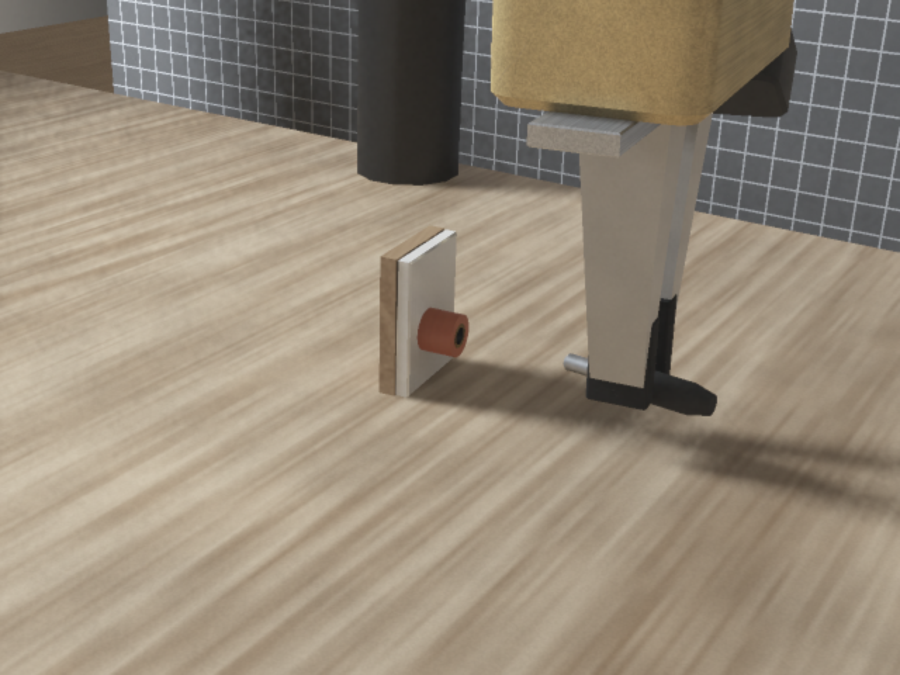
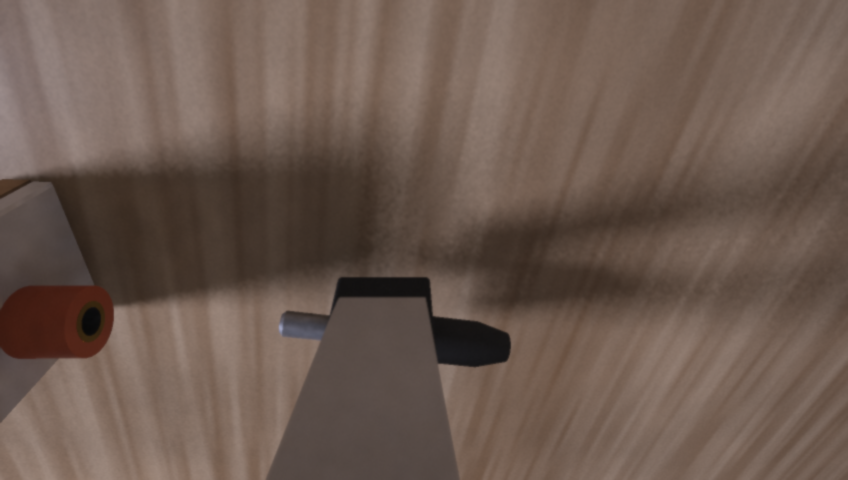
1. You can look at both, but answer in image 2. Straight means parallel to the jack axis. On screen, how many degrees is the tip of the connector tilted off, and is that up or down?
7°, up
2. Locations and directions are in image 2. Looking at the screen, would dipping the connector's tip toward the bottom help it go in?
Yes
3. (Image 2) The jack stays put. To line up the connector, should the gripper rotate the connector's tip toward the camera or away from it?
Rotate the tip 6° away from the camera.
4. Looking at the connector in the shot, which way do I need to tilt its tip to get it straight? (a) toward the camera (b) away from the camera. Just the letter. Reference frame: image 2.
b
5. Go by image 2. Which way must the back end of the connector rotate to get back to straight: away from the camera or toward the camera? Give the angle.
Toward the camera, 6°
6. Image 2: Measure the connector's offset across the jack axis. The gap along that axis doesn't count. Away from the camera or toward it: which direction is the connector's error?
Away from the camera.
